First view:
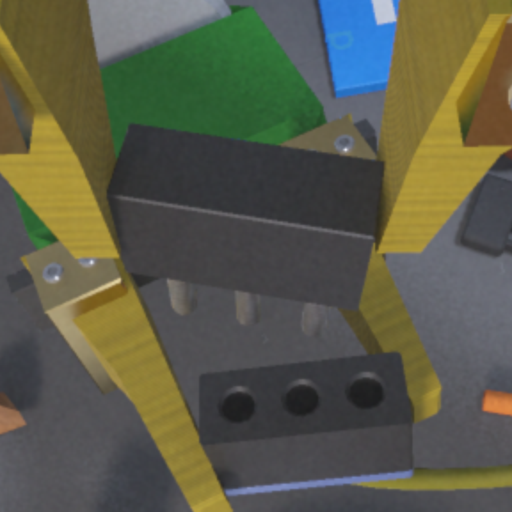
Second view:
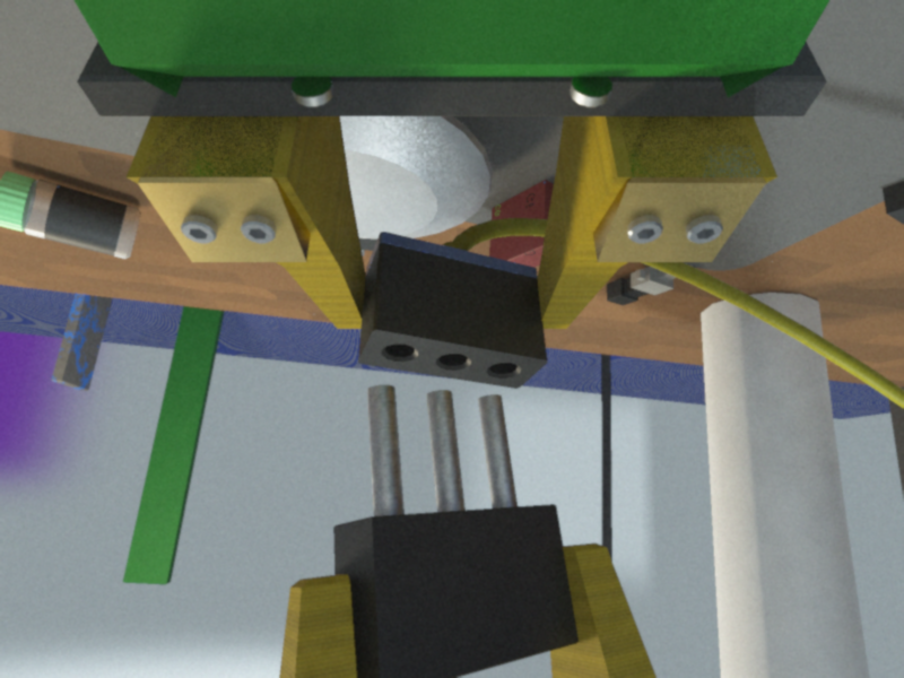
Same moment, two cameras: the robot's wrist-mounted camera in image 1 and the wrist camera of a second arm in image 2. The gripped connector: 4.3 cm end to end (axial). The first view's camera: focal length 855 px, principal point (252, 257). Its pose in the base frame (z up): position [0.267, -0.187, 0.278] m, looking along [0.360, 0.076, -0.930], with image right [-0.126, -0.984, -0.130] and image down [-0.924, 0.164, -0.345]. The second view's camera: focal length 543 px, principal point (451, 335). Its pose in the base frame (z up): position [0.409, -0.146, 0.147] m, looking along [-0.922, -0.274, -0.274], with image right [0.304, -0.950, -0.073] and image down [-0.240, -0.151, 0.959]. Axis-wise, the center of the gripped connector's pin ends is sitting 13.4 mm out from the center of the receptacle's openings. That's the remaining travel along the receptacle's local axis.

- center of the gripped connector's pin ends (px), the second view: (439, 393)
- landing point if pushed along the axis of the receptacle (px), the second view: (439, 331)
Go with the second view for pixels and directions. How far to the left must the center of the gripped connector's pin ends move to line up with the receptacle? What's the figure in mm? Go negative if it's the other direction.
-3
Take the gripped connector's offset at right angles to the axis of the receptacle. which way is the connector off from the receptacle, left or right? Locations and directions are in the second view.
left
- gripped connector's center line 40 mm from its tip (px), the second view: (464, 640)
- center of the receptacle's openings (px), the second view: (453, 362)
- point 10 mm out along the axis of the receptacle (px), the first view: (295, 372)
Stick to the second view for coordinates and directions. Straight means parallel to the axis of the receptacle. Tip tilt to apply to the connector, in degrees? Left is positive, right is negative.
-6°
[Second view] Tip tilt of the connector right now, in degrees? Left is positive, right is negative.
+6°
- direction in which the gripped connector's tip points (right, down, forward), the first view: [0.00, 0.50, 0.87]
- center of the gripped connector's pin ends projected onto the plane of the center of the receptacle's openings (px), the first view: (260, 350)
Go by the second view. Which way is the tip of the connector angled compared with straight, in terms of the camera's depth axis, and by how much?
Toward the camera, 10°
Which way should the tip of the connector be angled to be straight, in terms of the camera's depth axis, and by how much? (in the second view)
Away from the camera, 10°
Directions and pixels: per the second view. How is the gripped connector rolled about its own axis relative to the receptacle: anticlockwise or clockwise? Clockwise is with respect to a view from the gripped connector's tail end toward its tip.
clockwise
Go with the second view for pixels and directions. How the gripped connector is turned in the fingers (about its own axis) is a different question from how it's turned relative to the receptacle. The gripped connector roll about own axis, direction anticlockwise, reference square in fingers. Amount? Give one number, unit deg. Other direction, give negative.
-12
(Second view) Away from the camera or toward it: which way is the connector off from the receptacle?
toward
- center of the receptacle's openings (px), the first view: (301, 397)
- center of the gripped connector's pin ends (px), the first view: (249, 314)
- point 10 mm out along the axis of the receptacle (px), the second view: (454, 404)
